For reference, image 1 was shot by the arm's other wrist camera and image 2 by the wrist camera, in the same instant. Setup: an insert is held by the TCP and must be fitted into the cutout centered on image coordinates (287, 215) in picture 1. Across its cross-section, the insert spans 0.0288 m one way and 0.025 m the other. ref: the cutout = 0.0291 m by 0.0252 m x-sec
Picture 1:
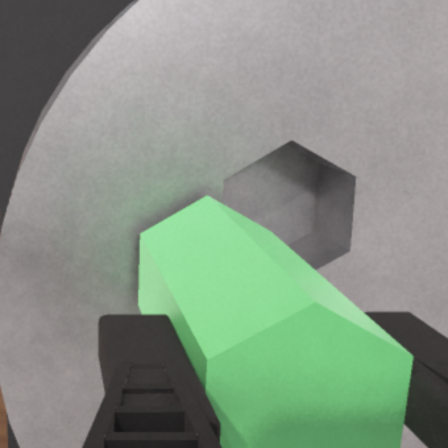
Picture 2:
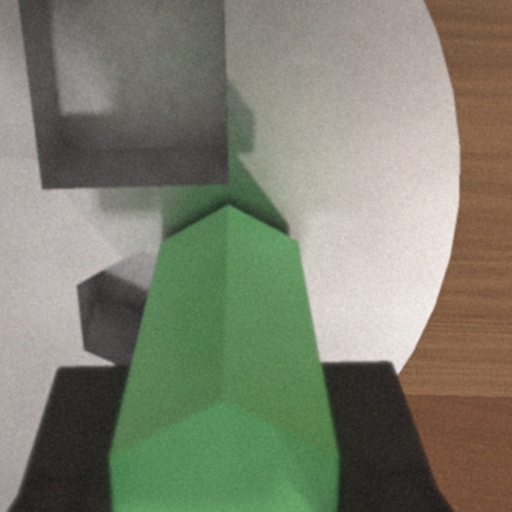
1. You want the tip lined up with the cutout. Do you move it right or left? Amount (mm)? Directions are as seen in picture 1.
16.2 mm right
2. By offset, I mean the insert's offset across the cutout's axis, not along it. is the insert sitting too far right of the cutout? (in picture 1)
no
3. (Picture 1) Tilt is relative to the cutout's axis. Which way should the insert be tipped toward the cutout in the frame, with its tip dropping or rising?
dropping
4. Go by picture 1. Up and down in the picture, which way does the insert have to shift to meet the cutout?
Up
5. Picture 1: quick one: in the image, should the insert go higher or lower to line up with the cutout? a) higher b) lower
a
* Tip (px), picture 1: (203, 268)
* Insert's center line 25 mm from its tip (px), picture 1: (235, 313)
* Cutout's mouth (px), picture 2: (145, 316)
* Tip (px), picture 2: (229, 278)
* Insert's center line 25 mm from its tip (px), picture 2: (228, 348)
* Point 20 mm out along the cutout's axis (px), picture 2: (135, 378)
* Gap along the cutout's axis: 3.0 mm
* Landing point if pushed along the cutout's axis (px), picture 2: (229, 270)
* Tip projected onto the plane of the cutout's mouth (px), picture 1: (200, 264)
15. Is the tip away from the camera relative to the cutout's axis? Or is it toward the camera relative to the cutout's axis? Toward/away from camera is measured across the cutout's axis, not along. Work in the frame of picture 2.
Toward
